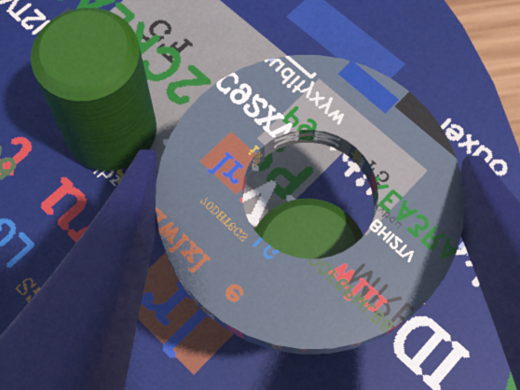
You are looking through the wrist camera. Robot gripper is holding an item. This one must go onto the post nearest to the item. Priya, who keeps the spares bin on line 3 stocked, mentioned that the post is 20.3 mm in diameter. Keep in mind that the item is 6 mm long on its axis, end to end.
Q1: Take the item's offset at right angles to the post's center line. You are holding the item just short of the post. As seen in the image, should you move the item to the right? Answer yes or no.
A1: Yes
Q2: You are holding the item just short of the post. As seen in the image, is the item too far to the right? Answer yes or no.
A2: No
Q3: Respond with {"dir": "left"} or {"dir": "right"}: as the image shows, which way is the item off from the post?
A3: {"dir": "left"}
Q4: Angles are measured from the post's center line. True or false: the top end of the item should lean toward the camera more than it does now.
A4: False
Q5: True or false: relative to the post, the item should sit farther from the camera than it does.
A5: False
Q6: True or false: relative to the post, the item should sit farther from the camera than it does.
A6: False
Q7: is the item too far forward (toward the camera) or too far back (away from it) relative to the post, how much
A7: too far back, 6.5 mm
